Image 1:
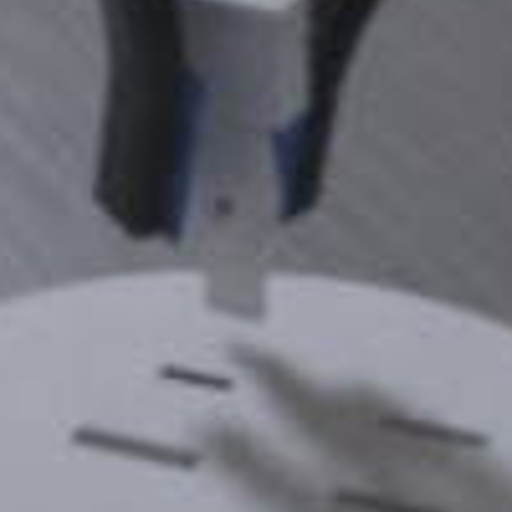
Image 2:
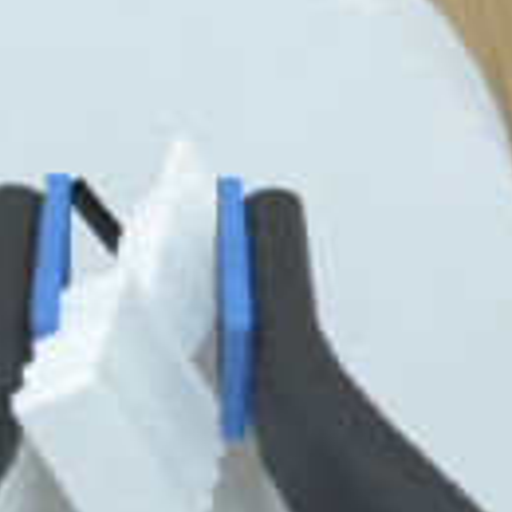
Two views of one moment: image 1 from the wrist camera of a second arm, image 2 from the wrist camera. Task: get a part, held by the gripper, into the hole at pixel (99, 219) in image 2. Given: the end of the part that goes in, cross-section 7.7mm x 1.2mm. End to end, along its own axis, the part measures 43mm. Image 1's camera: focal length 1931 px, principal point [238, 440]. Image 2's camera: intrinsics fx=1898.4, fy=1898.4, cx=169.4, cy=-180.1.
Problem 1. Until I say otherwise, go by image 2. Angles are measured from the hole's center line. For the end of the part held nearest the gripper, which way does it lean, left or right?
left
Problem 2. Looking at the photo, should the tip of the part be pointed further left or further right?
It should be pointed further left.
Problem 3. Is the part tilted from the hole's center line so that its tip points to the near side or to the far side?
Near side
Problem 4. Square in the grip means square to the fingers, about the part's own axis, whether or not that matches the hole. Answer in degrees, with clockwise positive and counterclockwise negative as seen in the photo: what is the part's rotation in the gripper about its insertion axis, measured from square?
-32°
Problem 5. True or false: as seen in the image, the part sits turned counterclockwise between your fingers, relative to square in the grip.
True
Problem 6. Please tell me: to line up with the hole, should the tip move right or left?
Left
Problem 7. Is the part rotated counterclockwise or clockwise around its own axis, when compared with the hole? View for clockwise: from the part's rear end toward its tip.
Clockwise
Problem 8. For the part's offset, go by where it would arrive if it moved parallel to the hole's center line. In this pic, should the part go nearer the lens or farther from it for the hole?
Farther
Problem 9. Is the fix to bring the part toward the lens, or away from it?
Away from the lens, 7.8 mm.
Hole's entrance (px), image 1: [196, 378]
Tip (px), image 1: [236, 314]
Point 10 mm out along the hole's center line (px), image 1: [199, 301]
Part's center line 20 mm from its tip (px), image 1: [234, 171]
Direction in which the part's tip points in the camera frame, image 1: [0.01, 0.78, 0.62]
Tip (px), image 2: [202, 170]
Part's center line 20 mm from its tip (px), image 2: [163, 295]
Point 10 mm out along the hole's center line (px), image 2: [90, 270]
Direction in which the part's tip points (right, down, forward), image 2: [0.17, -0.33, 0.93]
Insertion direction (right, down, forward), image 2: [0.05, -0.25, 0.97]
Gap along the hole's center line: 3.3 mm
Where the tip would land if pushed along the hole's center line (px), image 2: [203, 155]
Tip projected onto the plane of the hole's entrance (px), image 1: [234, 338]
